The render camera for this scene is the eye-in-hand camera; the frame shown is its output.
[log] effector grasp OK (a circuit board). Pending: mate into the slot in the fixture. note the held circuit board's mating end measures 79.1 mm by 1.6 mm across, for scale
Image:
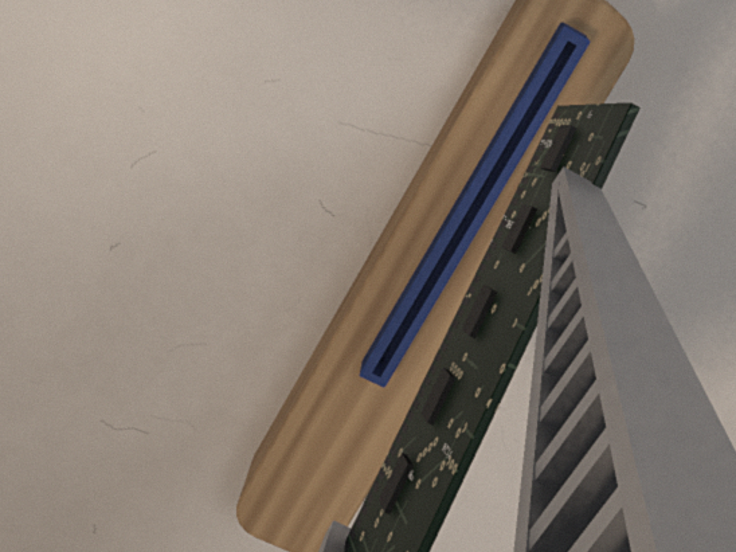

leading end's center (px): [457, 320]
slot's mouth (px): [470, 214]
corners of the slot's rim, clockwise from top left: [564, 46], [573, 51], [383, 372], [374, 367]
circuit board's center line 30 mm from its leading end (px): [507, 361]
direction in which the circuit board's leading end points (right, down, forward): [-0.31, 0.00, 0.95]
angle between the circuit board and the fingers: 28.2 degrees
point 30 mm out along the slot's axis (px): [473, 275]
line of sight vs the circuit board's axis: 17.2 degrees
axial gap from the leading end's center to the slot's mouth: 0.0367 m
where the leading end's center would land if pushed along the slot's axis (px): [457, 239]
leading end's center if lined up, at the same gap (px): [473, 291]
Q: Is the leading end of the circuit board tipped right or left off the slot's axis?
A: left
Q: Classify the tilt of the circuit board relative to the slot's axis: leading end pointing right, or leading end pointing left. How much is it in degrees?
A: left, 13.5 degrees
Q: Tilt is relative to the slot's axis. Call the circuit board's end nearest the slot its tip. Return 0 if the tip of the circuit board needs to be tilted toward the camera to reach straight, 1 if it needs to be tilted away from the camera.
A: 0
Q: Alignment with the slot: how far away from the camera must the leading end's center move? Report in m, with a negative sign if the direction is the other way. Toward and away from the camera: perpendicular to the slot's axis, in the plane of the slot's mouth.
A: -0.0050
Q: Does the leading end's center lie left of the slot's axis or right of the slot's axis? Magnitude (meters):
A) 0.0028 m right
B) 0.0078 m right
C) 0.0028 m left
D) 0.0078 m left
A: C
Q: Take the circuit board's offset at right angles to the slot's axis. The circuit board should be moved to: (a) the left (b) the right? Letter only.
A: b
